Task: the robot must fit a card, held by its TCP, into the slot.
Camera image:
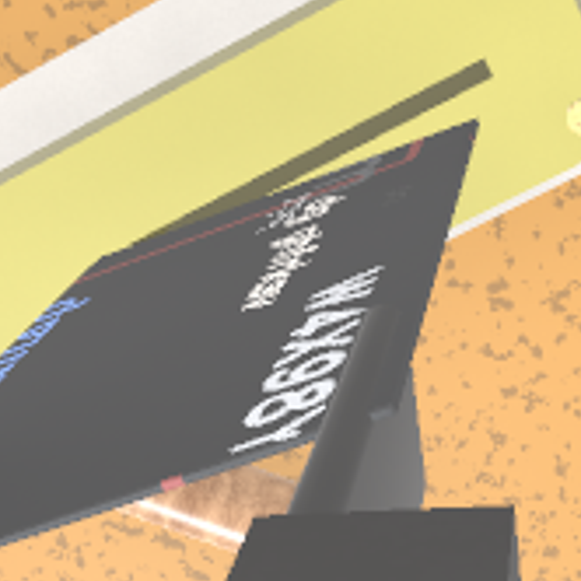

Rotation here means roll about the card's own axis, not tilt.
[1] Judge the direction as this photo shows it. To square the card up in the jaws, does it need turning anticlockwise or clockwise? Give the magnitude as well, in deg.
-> 17 deg clockwise

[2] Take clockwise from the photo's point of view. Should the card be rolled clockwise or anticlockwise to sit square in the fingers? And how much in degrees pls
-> 17 deg clockwise

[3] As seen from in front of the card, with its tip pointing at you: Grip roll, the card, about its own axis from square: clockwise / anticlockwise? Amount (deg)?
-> 17 deg clockwise

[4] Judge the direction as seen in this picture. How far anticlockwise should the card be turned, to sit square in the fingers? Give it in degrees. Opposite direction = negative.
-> -17
